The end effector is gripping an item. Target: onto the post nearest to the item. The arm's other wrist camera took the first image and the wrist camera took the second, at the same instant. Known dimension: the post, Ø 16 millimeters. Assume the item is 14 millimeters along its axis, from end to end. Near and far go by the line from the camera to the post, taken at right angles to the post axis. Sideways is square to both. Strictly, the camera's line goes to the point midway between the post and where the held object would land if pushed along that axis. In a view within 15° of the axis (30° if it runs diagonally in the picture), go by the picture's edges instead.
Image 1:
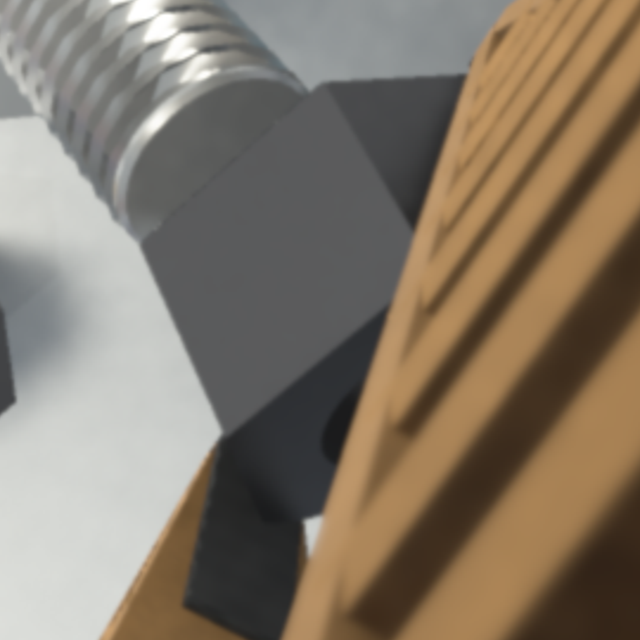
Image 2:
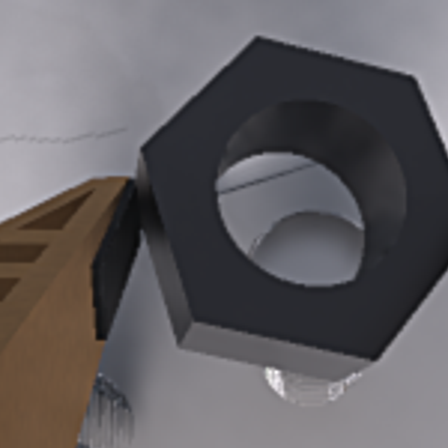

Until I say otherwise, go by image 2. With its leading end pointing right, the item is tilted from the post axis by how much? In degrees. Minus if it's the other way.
-12
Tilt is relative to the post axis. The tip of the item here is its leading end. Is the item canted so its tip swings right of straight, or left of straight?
Left
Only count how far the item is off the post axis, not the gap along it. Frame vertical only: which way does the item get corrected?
Toward the bottom
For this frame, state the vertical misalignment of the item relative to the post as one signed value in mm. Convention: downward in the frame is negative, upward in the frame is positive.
+2.5 mm
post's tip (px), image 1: (223, 168)
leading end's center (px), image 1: (347, 215)
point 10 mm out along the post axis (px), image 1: (300, 260)
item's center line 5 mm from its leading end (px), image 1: (381, 275)
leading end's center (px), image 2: (282, 232)
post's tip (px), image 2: (316, 279)
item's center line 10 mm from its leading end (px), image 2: (304, 201)
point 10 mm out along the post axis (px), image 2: (318, 255)
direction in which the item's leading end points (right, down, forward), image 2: [-0.20, 0.40, 0.89]
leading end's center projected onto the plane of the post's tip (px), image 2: (284, 255)
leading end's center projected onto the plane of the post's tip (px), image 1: (274, 133)
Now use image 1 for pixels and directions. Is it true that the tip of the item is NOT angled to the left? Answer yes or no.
yes
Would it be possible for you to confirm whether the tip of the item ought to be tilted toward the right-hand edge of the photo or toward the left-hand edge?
It ought to be tilted toward the left-hand edge.
